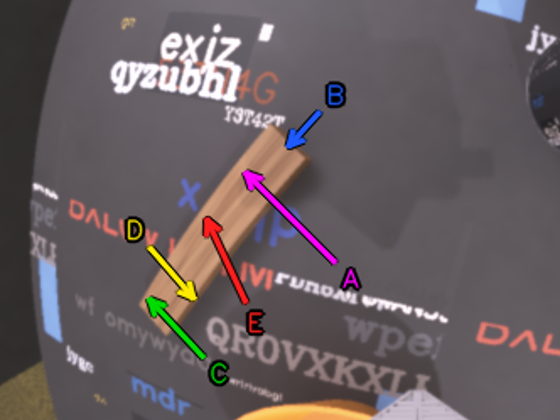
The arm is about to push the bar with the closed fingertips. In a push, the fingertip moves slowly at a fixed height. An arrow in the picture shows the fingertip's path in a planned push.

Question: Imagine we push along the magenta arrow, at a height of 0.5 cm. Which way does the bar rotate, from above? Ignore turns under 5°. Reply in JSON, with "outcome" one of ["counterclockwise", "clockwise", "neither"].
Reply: {"outcome": "counterclockwise"}
